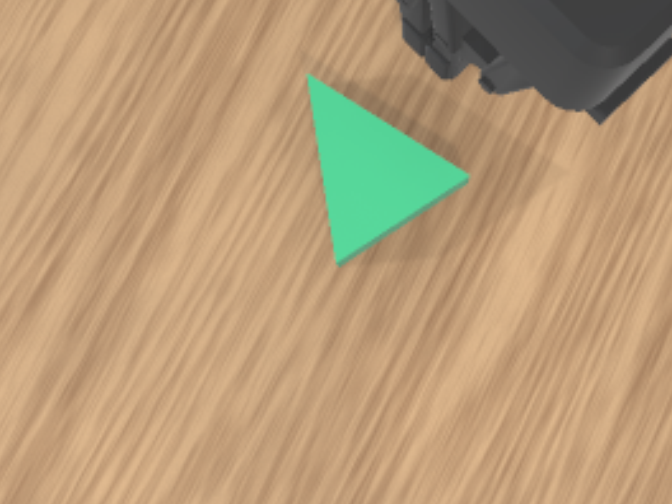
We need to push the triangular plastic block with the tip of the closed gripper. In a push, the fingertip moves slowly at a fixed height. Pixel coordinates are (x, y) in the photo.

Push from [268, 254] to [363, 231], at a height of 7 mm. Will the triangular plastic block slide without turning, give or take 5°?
No.
